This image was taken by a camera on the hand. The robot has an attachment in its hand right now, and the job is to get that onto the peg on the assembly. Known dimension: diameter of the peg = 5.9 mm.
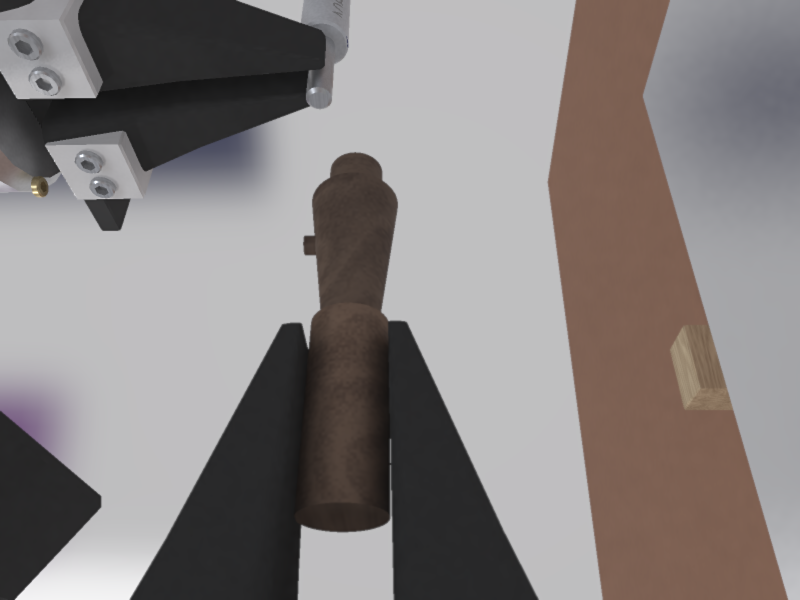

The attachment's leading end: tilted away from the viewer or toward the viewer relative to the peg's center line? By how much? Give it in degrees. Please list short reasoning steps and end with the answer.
Leading end at (356, 171)
50 mm back along its center line: (347, 388)
If it were straight, that would be at (351, 392)
The difference has a component of 3.5 px toward the viewer
At about 2.95 px/mm, that's 3.5 / 2.95 = 1.2 mm
Its tail end leans asin(1.2 / 50) = 1° that way, so its leading end points away from the viewer
Answer: Away, 1 degree
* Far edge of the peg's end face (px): (318, 108)
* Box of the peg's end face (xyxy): [309, 92, 328, 108]
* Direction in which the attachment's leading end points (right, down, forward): [-0.02, -0.80, 0.60]
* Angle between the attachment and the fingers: 2 degrees
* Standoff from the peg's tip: 22.6 mm
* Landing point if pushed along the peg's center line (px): (358, 102)
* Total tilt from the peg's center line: 2 degrees
